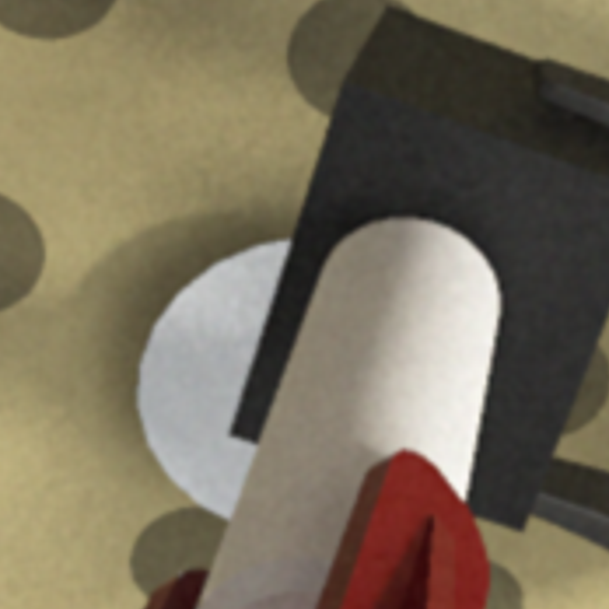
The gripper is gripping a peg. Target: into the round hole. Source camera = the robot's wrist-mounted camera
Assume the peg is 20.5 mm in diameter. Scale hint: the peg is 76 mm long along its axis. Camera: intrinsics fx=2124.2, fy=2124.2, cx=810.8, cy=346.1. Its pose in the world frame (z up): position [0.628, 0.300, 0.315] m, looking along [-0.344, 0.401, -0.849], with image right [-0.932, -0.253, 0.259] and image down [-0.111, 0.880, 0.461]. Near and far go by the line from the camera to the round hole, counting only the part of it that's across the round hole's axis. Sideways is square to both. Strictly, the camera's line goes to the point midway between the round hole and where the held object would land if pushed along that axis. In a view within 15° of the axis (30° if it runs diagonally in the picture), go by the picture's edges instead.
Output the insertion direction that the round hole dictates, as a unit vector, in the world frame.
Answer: [-0.25, 0.00, -0.97]
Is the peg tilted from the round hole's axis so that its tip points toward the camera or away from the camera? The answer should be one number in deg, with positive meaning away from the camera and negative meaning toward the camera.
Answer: 0
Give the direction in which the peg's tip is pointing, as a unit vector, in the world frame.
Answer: [-0.21, -0.01, -0.98]
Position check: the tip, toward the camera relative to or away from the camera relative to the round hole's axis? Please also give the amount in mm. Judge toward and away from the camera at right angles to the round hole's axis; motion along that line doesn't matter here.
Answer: toward, 2 mm
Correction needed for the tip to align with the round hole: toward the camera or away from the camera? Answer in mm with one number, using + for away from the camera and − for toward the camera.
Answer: 2
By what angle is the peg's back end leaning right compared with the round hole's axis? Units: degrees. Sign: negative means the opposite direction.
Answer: 2
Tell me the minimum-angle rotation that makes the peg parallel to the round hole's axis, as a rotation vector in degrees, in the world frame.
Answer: [1, 2, 0]
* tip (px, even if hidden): (411, 293)
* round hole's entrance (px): (411, 301)
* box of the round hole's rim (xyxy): [320, 216, 501, 382]
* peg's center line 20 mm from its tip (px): (389, 371)
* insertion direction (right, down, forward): [-0.02, -0.42, 0.91]
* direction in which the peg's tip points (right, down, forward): [-0.05, -0.44, 0.90]
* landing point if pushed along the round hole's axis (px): (414, 286)
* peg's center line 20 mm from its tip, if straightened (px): (382, 367)
